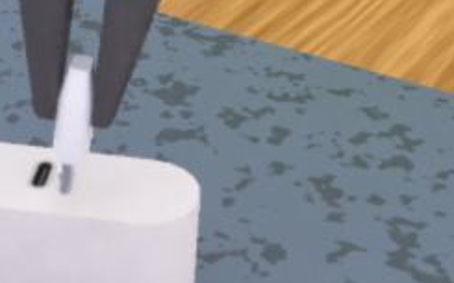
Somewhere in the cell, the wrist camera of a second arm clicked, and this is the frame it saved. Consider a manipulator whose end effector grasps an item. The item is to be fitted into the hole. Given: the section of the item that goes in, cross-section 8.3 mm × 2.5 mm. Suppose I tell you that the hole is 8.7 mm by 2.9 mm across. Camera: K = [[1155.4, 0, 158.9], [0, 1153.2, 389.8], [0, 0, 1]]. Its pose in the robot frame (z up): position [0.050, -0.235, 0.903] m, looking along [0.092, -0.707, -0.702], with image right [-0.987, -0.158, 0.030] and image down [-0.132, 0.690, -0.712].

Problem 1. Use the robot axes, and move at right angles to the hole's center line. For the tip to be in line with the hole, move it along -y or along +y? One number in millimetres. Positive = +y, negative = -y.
-6.4
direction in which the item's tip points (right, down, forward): [-0.16, 0.75, 0.64]
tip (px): (67, 184)

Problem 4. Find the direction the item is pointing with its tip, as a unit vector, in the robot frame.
[0.11, 0.09, -0.99]

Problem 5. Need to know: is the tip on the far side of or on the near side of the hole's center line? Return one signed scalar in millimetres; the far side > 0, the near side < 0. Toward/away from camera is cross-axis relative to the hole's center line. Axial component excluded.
-7.8

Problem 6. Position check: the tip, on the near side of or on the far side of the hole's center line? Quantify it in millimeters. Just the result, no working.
near side, 7.8 mm
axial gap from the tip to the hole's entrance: 2.9 mm

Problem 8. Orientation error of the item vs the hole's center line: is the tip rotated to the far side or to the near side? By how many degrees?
near side, 3 degrees

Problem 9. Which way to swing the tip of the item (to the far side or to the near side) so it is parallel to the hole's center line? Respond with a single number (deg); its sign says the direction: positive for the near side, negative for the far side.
-3

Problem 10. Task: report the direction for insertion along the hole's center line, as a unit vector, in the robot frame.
[0.00, 0.00, -1.00]
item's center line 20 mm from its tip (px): (79, 86)
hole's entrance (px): (42, 174)
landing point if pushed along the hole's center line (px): (67, 197)

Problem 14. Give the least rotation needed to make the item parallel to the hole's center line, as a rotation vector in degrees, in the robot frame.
[-5, 7, 0]

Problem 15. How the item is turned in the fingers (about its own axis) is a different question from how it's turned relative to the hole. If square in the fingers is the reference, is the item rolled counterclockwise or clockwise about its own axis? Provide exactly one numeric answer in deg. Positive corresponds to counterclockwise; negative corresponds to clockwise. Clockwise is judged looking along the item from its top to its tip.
0

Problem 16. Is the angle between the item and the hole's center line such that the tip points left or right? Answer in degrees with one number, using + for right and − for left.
-8

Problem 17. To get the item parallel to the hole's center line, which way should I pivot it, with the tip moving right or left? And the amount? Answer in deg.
right, 8 degrees
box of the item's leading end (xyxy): [58, 173, 76, 195]
